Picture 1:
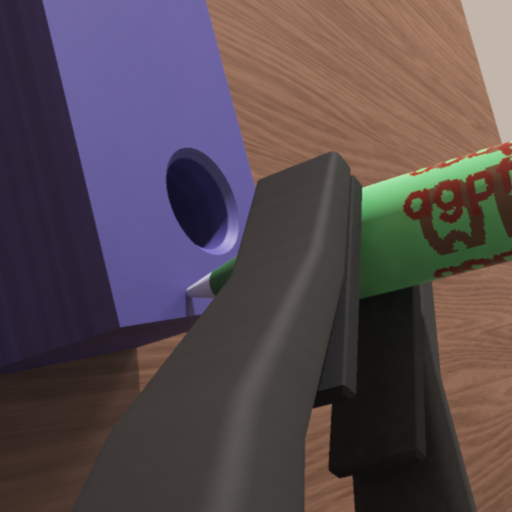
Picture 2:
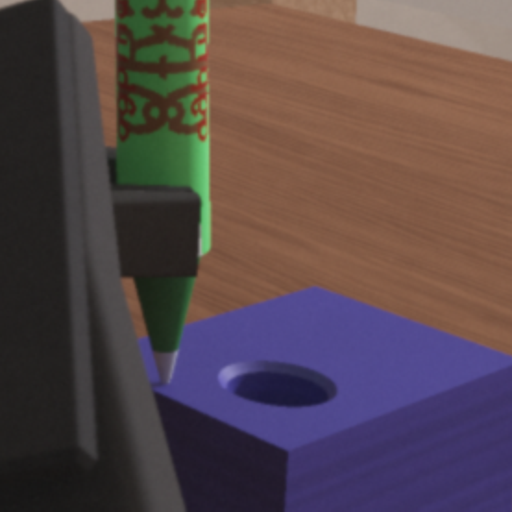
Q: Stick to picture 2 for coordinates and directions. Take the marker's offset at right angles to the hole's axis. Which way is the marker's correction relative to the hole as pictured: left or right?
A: Right
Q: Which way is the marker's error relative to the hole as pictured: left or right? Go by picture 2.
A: Left
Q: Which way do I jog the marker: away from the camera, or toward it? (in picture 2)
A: away
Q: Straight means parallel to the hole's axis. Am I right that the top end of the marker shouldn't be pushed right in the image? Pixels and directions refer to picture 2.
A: No
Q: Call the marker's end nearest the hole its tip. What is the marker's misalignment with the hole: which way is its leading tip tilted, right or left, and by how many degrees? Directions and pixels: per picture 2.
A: Right, 3 degrees
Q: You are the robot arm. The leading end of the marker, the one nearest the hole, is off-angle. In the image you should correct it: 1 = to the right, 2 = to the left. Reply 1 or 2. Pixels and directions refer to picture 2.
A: 2
